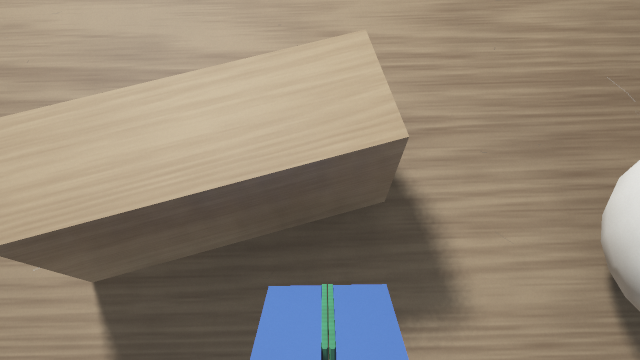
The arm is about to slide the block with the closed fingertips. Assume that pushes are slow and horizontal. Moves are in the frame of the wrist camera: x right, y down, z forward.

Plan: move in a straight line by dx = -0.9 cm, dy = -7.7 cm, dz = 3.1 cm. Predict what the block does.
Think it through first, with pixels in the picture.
The push goes from [327, 315] to [301, 60].
In the picture, it goes mostly up.
The center of mass is at [215, 168]. Projected to the push's height, it's at [203, 147].
The push's line passes right of the center of mass.
Pushing up, right of the center of mass, turns it counterclockwise.
Answer: It slides, and turns counterclockwise by about 40° (seen from above).
